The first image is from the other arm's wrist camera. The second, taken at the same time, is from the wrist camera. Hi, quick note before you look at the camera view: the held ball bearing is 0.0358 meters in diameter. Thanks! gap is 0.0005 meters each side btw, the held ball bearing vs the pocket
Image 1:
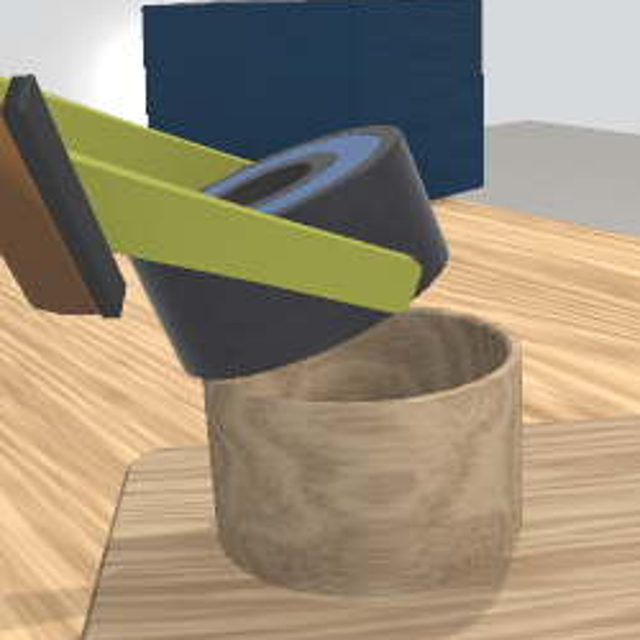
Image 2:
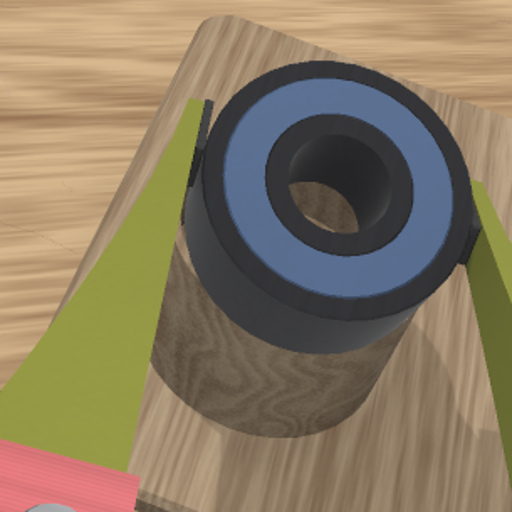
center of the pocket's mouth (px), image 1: (361, 348)
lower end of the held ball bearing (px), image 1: (313, 302)
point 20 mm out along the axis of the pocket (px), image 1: (355, 190)
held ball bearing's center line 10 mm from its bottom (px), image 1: (280, 230)
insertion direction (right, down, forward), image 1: [0.01, 0.97, 0.26]
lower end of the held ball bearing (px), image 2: (311, 226)
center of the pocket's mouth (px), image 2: (303, 226)
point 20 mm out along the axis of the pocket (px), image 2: (344, 130)
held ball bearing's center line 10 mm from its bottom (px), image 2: (329, 199)
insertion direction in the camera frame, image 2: [-0.25, 0.73, 0.63]
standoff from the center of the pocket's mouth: 6 mm
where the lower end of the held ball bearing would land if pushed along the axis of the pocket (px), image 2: (298, 255)
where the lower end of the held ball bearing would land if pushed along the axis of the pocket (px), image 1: (315, 352)

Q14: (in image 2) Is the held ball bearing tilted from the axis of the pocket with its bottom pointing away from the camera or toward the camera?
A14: away

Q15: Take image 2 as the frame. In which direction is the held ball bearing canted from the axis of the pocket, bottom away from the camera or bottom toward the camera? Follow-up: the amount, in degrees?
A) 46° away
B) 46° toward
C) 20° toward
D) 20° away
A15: D

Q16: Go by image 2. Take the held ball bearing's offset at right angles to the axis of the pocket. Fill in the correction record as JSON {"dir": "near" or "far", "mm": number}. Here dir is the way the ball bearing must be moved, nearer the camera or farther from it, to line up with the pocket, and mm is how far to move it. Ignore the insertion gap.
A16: {"dir": "far", "mm": 6}

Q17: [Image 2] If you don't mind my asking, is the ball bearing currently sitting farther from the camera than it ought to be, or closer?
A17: closer

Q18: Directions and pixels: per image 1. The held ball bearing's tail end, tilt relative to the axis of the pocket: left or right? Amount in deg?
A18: 20° left

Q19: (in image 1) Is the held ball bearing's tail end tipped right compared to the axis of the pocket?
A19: no
